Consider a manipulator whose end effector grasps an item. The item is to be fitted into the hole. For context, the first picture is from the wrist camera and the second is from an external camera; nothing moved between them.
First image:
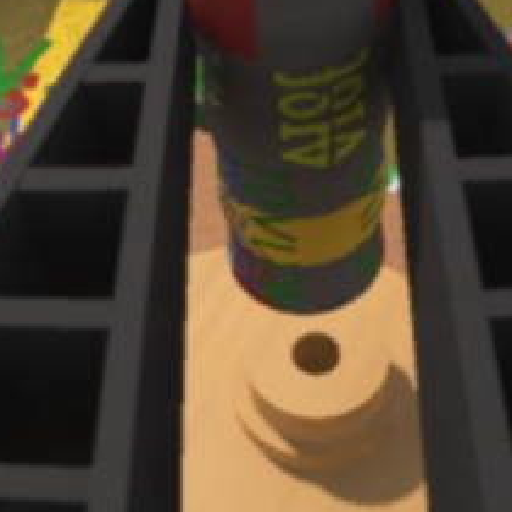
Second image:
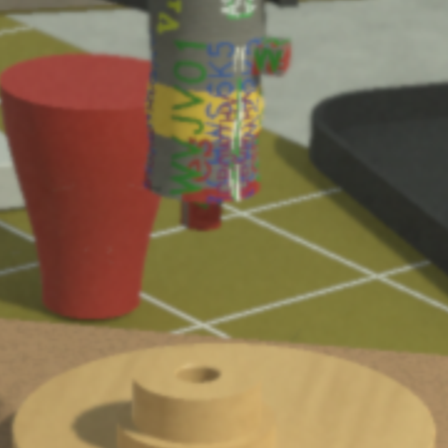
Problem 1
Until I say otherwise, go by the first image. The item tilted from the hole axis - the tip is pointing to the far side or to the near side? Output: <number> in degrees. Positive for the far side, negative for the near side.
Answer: +3
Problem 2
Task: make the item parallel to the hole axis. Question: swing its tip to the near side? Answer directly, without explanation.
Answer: Yes
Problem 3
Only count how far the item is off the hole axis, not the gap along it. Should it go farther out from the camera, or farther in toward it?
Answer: Farther out from the camera, 3.1 mm.
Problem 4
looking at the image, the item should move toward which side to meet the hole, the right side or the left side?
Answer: the right side
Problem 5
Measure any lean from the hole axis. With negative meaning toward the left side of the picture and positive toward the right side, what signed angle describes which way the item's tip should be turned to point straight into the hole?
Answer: -2°
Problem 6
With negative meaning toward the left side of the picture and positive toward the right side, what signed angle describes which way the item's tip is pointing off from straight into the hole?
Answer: +2°
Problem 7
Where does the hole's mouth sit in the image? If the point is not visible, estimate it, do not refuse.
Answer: (316, 353)
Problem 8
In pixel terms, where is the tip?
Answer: (308, 277)
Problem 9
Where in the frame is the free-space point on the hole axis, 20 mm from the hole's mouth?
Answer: (316, 255)
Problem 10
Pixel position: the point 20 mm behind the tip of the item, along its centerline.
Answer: (300, 153)
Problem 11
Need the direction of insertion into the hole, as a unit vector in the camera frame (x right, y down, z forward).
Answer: [0.00, 0.75, 0.67]
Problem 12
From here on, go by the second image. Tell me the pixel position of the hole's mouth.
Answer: (197, 373)
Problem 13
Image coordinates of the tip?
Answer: (200, 225)
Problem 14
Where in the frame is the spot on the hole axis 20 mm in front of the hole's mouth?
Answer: (200, 236)
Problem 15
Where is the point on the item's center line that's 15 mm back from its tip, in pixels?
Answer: (204, 117)
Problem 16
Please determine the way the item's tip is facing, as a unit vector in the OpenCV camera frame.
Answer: [-0.11, 0.94, 0.31]
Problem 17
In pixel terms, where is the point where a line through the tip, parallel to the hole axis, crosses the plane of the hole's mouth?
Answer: (198, 364)
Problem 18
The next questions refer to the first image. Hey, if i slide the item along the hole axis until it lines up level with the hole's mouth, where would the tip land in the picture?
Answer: (309, 376)
